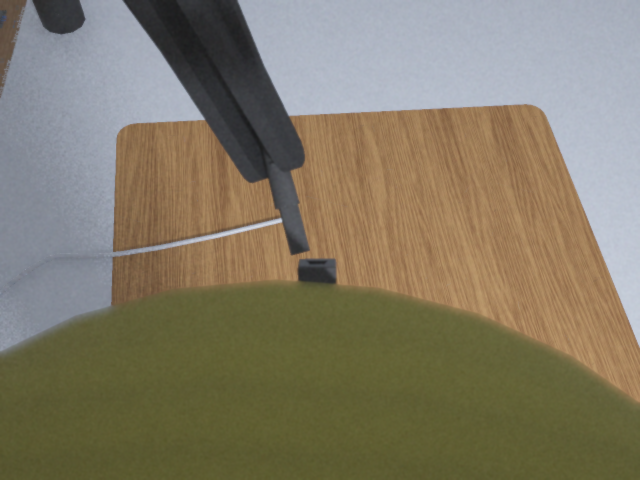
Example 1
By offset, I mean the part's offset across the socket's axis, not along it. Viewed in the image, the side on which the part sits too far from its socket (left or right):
Left

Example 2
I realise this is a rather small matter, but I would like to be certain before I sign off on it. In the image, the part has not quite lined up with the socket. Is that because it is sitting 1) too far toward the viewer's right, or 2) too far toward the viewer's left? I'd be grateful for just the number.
2

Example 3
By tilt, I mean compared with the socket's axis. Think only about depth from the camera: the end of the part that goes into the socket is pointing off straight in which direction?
Toward the camera

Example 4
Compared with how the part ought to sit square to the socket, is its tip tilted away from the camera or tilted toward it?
Toward it

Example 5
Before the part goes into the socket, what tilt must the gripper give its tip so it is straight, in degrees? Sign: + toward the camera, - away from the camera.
-16°

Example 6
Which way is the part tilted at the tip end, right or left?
Right
